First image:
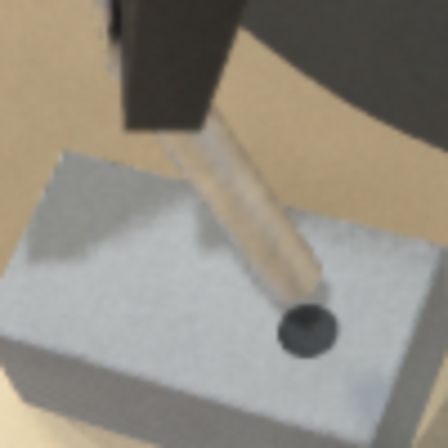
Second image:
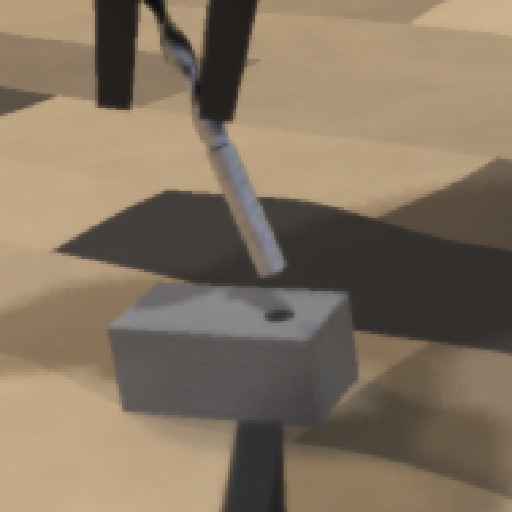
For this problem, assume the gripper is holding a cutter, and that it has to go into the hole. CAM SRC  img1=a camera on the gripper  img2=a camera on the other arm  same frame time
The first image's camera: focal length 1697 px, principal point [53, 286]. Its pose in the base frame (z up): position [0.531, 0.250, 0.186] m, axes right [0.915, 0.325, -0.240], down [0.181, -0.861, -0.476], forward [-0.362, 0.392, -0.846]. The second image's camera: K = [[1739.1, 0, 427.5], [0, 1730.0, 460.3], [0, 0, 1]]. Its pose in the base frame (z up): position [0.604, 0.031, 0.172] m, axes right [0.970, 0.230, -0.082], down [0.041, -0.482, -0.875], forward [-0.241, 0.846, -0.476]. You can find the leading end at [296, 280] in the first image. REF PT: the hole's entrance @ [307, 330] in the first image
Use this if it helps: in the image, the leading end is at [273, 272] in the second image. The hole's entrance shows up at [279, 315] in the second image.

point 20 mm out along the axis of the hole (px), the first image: [281, 224]
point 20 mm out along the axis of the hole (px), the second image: [266, 217]
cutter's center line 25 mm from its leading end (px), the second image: [220, 149]
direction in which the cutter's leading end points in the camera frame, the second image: [0.37, 0.88, 0.32]
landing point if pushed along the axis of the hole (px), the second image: [279, 313]
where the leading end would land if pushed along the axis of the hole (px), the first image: [307, 323]
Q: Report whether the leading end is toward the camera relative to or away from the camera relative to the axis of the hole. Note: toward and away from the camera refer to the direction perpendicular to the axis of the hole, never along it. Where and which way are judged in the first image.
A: away
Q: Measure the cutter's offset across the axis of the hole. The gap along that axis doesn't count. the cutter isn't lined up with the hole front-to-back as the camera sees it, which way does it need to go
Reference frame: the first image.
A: forward, toward the camera
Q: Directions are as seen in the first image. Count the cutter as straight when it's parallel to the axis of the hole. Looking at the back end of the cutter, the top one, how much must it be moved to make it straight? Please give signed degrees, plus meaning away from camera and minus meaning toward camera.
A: -12.4°
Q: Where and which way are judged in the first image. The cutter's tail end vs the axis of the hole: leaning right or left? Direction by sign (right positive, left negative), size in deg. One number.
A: -14.2
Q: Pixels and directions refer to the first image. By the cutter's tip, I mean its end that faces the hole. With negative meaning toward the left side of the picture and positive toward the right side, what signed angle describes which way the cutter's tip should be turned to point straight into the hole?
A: -14.2°
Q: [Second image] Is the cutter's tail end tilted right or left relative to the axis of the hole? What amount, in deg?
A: 15.6° left
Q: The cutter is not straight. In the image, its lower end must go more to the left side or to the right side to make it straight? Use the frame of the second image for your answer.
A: left
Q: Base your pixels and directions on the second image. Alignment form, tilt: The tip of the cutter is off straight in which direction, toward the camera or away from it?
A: The tip is off straight by 10.6° toward the camera.
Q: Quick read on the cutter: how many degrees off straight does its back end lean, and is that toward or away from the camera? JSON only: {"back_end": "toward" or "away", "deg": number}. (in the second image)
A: {"back_end": "away", "deg": 10.6}
